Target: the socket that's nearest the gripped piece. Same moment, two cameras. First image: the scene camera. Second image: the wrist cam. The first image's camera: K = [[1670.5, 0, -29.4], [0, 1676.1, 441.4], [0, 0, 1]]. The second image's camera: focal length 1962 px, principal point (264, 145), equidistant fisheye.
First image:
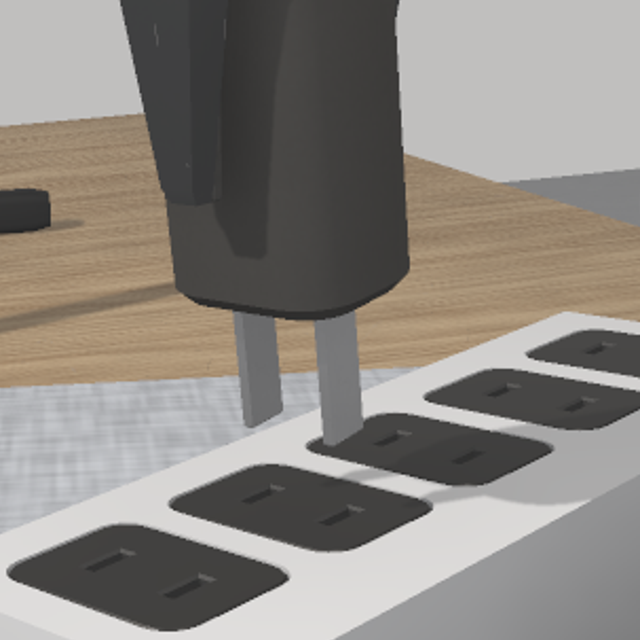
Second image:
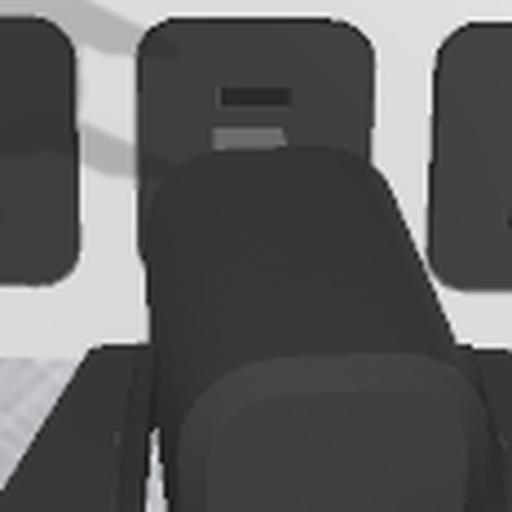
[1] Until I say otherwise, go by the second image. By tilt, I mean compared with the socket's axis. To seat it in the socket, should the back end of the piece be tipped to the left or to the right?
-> left
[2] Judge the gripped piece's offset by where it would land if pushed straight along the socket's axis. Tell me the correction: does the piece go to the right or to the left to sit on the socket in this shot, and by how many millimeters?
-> To the right, 0.7 millimeters
